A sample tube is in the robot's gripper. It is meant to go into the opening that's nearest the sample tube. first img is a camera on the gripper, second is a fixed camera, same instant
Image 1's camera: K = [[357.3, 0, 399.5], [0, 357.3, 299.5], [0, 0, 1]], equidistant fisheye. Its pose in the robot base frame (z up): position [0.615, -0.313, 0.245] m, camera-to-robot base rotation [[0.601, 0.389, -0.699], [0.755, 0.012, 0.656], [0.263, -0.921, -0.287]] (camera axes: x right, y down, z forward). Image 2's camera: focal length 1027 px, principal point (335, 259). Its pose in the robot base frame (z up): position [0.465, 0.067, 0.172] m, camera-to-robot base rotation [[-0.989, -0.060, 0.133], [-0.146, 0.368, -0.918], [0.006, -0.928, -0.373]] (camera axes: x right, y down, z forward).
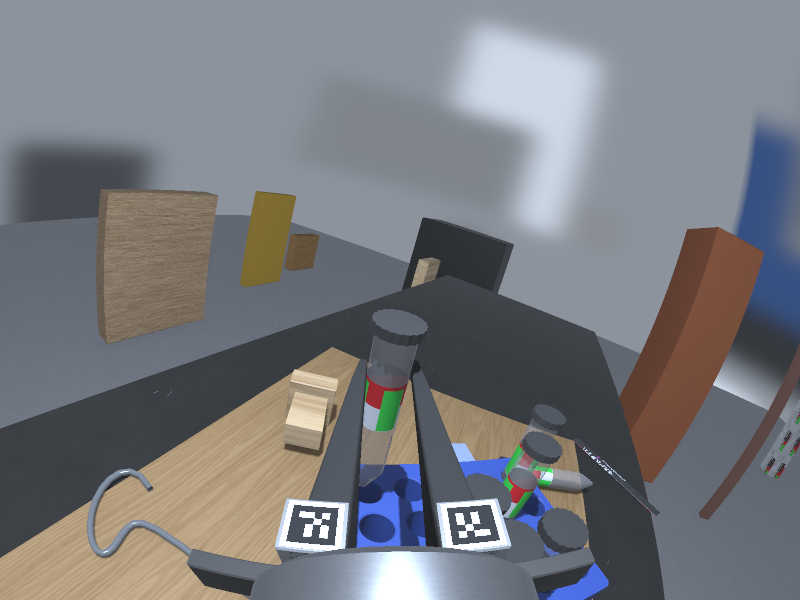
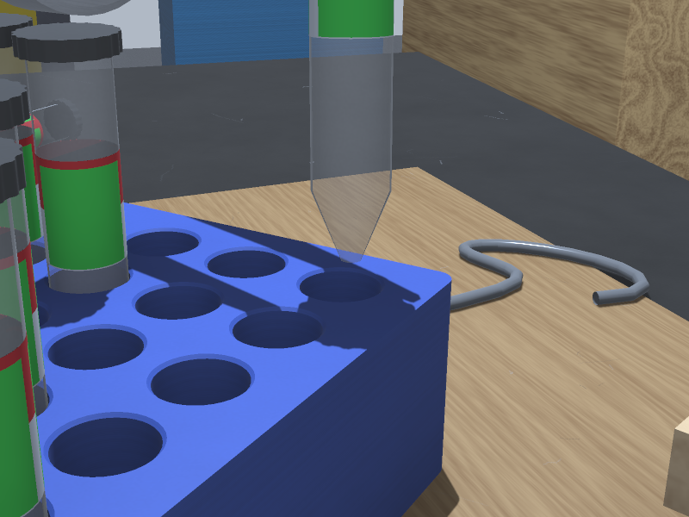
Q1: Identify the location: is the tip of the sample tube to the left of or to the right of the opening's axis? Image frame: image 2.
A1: Right

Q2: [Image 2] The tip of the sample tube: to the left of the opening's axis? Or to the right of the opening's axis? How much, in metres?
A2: 0.003 m right

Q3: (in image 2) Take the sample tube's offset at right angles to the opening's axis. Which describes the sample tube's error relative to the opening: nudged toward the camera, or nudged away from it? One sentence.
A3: It's nudged away from the camera.

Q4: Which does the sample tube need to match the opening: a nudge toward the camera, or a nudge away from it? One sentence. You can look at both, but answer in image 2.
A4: It needs a nudge toward the camera.

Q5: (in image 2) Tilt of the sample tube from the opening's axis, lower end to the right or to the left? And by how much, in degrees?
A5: 1° right

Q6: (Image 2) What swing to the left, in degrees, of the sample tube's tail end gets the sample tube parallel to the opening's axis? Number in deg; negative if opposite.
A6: -1

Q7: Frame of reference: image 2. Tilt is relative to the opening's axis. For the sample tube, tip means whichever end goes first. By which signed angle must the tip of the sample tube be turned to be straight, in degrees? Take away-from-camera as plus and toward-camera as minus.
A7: +6°

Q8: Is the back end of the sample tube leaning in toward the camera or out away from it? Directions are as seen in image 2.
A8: away
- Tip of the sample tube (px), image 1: (362, 483)
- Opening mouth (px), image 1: (366, 490)
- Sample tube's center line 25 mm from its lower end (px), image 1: (368, 459)
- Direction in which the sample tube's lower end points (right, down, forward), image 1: [-0.20, 0.91, 0.36]
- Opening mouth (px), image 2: (340, 284)
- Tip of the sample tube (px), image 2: (351, 259)
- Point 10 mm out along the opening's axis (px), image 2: (340, 249)
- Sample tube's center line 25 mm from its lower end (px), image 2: (351, 170)
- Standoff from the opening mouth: 0.006 m
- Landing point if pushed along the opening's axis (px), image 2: (350, 279)
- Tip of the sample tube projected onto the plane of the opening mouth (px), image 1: (360, 489)

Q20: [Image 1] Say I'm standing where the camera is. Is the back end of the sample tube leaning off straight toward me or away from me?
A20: Toward

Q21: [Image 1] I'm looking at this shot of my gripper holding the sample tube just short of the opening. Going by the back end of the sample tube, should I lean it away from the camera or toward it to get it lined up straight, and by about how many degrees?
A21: Away from the camera, 5°
